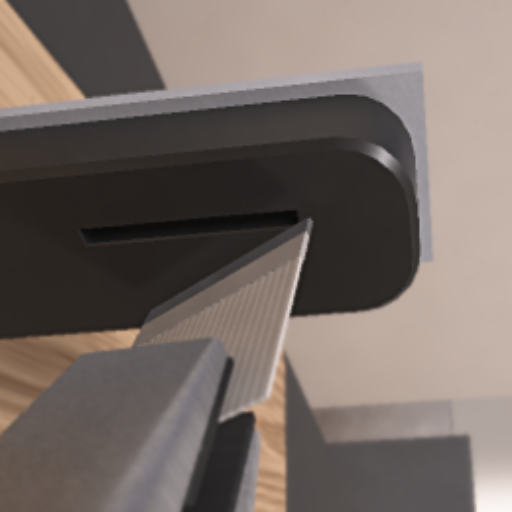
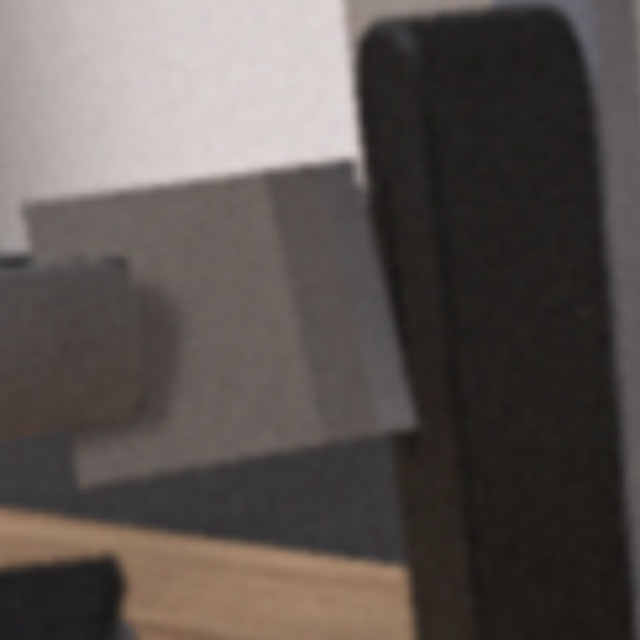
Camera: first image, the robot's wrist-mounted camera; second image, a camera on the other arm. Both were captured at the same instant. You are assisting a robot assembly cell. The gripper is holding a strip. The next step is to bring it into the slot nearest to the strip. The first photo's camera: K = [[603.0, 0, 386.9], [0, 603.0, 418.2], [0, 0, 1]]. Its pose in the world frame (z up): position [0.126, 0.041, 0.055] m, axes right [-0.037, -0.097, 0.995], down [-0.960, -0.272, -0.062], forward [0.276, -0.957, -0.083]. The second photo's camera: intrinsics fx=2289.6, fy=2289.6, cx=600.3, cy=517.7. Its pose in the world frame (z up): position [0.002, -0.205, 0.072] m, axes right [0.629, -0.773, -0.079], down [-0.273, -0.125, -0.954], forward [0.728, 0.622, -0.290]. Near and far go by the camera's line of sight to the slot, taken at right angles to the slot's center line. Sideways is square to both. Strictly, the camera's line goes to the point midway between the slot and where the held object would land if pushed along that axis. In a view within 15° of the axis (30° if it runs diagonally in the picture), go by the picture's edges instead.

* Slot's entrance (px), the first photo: (188, 228)
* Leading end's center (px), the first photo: (226, 269)
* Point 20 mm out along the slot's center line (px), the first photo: (146, 310)
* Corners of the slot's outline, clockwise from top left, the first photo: (79, 231), (295, 211), (298, 225), (86, 244)
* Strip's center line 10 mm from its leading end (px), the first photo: (210, 308)
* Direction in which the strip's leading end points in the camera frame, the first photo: [0.02, -0.70, 0.71]
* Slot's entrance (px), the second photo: (400, 321)
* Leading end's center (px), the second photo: (384, 291)
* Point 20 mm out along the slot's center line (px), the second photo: (220, 349)
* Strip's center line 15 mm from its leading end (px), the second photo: (246, 313)
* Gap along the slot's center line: 2.8 mm
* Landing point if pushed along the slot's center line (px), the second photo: (410, 287)
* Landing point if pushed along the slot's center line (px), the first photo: (230, 258)
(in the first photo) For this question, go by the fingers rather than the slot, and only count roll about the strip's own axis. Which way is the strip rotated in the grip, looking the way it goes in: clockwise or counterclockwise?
counterclockwise
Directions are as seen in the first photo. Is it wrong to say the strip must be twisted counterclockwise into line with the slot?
Yes
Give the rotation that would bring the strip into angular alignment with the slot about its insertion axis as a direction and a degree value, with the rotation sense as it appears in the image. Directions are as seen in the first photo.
clockwise 25 deg
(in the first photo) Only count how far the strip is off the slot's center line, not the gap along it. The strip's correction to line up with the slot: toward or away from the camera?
Toward
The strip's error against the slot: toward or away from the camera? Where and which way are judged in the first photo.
Away
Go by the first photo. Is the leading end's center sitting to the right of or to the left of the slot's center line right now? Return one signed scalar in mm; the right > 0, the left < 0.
6.8
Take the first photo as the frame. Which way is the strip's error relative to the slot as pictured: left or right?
Right
